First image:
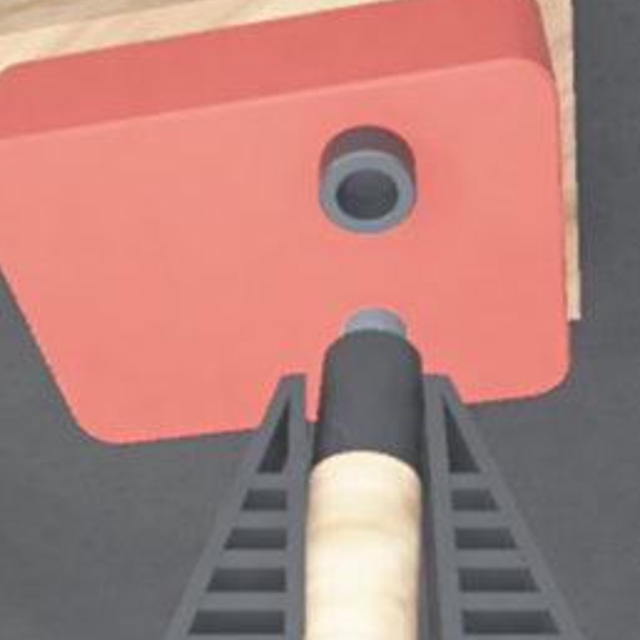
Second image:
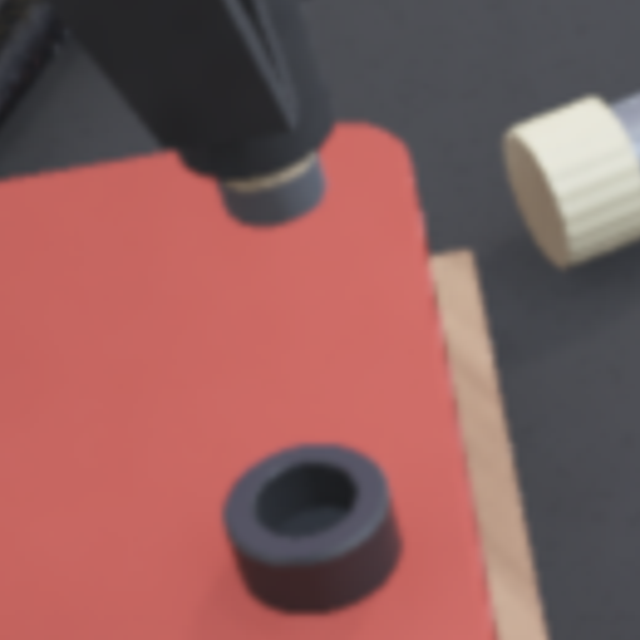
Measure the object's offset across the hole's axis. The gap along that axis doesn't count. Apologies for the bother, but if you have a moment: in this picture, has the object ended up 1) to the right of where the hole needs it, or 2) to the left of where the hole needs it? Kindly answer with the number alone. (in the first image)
1
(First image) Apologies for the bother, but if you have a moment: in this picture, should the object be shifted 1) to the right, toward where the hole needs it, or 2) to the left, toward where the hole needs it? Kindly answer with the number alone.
2
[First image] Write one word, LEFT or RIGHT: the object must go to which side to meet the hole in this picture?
LEFT
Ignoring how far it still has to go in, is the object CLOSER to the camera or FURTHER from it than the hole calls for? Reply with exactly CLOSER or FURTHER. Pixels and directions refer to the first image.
CLOSER
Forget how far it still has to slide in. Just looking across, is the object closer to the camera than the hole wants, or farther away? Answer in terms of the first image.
closer
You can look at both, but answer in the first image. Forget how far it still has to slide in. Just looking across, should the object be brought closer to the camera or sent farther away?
farther away
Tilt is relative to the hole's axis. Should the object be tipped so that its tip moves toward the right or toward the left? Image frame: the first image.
Its tip should move toward the left.
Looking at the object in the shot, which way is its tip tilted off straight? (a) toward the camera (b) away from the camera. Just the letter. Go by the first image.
a
